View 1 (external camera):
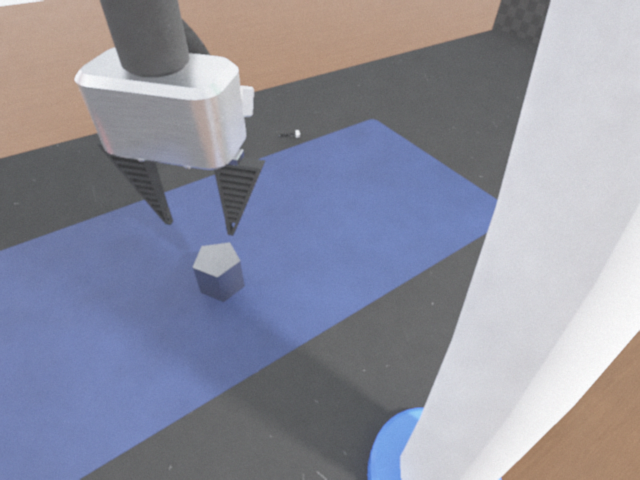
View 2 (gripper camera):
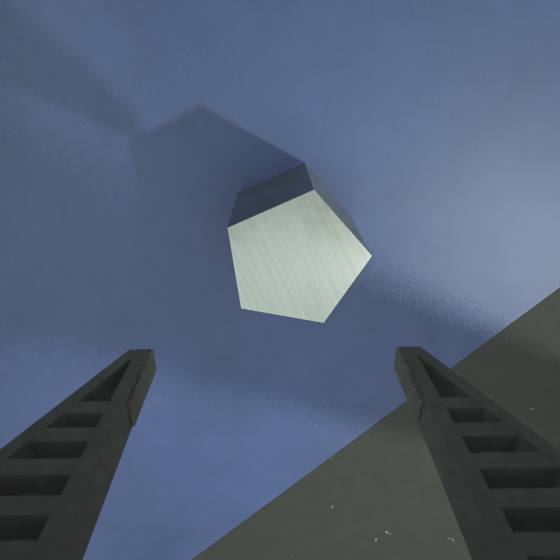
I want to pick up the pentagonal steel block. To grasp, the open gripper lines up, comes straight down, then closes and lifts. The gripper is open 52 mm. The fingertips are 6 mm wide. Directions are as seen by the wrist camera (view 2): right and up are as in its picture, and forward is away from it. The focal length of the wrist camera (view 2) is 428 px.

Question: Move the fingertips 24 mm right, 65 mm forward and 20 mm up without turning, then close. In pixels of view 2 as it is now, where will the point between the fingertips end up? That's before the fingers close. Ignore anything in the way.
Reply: (341, 270)

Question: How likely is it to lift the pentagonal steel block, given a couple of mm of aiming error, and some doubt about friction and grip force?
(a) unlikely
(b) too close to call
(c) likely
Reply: a

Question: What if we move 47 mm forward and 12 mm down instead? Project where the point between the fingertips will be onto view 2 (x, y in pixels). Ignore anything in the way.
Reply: (276, 367)

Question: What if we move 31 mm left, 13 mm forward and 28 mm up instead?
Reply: (152, 236)

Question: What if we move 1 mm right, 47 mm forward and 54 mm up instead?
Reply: (280, 167)
